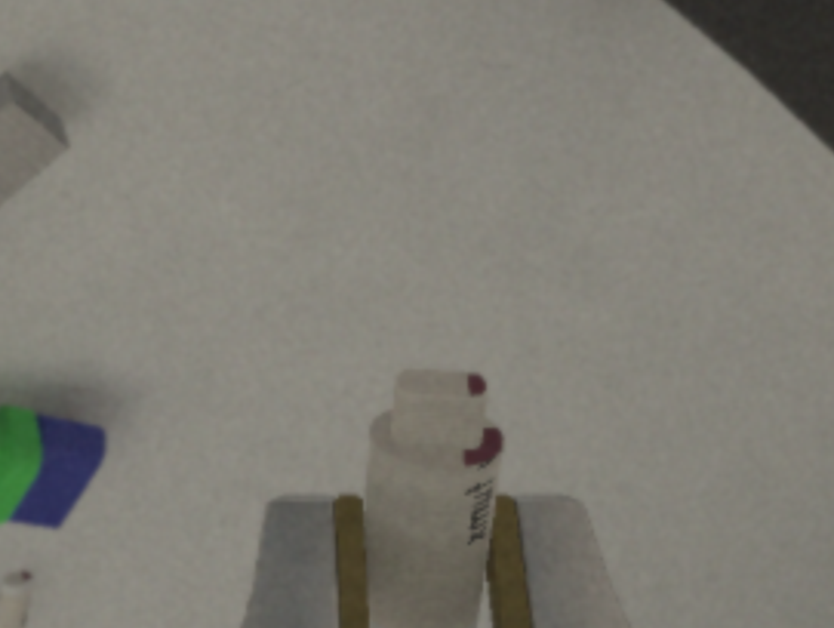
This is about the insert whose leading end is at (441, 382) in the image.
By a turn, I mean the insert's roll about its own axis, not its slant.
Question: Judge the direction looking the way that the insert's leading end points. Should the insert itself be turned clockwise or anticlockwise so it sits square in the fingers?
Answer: Clockwise
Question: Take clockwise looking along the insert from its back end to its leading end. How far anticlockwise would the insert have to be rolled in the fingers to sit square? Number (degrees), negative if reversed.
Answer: -4
